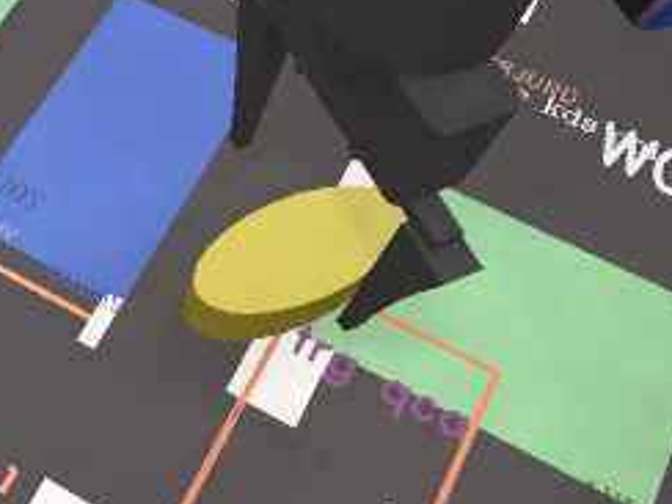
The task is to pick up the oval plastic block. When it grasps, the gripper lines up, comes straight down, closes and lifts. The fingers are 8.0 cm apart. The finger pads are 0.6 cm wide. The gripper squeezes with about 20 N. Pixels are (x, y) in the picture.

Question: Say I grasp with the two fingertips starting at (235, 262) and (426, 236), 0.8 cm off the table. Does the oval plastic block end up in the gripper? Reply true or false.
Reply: false
